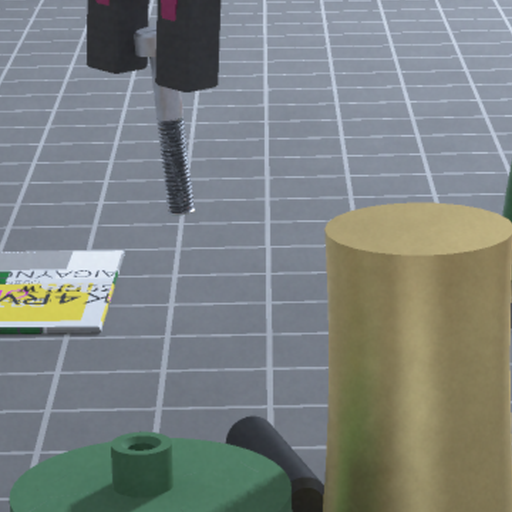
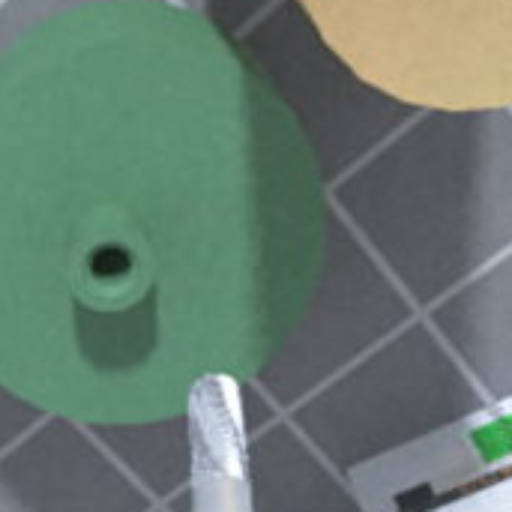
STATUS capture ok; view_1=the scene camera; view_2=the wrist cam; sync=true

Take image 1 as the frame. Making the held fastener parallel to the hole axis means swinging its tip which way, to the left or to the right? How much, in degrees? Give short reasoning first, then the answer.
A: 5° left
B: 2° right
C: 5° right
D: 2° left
Tip at (181, 212)
20 mm back along its center line: (170, 122)
If it were straight, that would be at (178, 122)
The difference has a component of 7.4 px to the left
At about 4.67 px/mm, that's 7.4 / 4.67 = 1.6 mm
Its rear end leans asin(1.6 / 20) = 5° that way, so its tip points to the right
=> A

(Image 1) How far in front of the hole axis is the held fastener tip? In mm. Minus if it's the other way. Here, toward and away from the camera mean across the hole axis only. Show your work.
Image 1: tip at (181, 212), hole at (141, 443)
Image 2: tip at (214, 395), hole at (110, 269)
Let g be the gap along the axis, d the offset away from image 1's camera, and s the offset to the right in image 1
s ≈ 10.7 mm
In image 1 it looks 49.5 mm out along the axis: 0.93 g + 0.37 d = 49.5
In image 2 it looks 15.8 mm out along the axis: 0.36 g - 0.74 d - 0.56 s = 15.8
Solving: g = 54.4 mm, d = -3.0 mm
=> 3.0
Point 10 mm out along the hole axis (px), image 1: (139, 401)
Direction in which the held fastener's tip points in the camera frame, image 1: [0.11, 0.95, 0.29]
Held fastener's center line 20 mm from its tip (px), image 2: (221, 490)
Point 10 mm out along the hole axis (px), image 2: (113, 294)
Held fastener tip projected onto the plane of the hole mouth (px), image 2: (175, 233)
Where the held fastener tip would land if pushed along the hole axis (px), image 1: (189, 446)

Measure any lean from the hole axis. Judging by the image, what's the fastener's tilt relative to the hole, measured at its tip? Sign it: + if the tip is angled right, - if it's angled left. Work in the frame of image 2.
4°

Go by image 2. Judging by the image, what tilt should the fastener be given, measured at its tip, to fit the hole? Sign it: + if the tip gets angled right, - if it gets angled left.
-4°

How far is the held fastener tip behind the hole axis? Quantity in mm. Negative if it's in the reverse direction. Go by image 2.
-3.4

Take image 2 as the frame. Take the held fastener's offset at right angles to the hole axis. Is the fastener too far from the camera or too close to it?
Too close to the camera, by 3.4 mm.

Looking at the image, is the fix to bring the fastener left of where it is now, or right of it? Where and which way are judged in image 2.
The fix is to bring it left.

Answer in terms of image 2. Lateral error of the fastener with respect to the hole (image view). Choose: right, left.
Right
